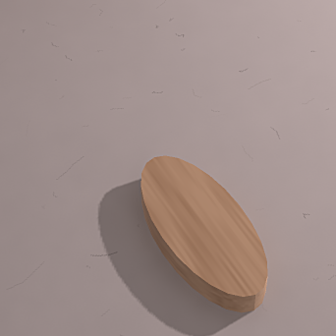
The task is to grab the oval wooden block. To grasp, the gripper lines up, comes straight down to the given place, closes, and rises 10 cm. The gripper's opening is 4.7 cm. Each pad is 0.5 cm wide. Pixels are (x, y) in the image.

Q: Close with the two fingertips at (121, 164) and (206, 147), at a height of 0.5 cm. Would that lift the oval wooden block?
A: No
